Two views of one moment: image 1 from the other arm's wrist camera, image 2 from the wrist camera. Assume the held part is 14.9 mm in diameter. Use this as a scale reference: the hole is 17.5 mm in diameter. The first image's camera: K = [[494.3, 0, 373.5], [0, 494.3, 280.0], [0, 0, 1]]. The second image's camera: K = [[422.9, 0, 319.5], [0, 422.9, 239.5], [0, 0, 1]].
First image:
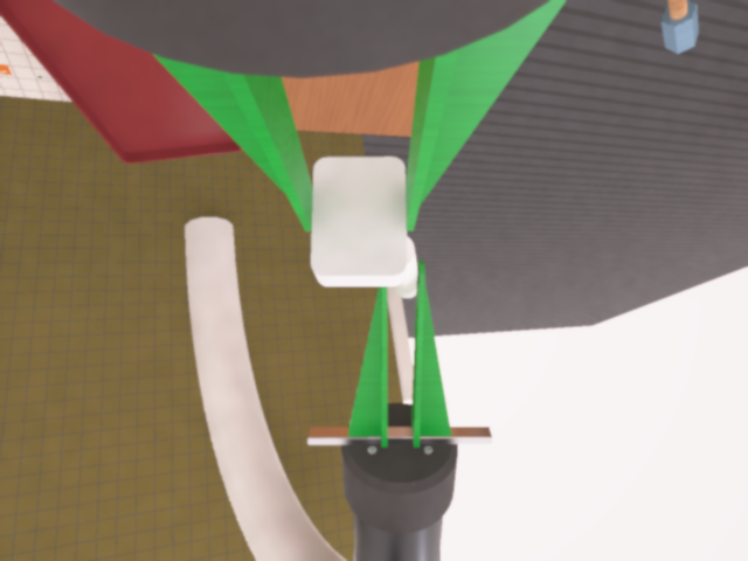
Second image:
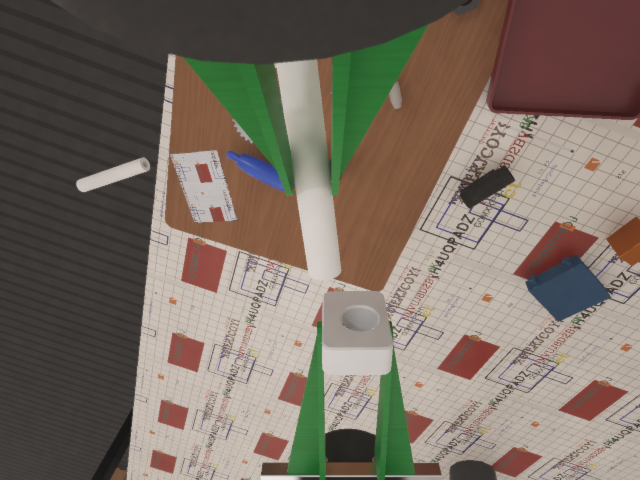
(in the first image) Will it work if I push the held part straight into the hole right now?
No. Swing the held part's back end 6° left and 4° closer to the camera, pivoting on its tip. Move the held part 16.3 mm left. Then guide it straight in.
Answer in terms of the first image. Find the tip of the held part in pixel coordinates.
[396, 250]
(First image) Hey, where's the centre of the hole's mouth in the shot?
[355, 232]
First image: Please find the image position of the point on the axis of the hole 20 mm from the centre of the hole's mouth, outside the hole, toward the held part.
[357, 248]
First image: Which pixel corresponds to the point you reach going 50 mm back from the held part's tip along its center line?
[403, 273]
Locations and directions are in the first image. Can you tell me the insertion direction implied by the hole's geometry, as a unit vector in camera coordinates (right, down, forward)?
[-0.01, -0.24, -0.97]
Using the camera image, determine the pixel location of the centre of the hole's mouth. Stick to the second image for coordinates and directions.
[359, 317]
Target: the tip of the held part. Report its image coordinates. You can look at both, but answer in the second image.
[324, 271]
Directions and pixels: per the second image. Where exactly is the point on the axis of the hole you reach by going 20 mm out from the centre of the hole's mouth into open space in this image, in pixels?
[360, 283]
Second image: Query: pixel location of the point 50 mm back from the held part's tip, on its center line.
[310, 164]
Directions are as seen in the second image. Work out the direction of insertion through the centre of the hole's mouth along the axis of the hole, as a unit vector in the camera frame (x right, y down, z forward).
[0.02, 0.87, 0.49]
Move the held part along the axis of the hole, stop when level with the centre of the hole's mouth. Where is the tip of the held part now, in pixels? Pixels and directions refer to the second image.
[325, 316]
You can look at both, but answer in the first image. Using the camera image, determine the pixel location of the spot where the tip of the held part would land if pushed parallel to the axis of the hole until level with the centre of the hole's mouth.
[399, 229]
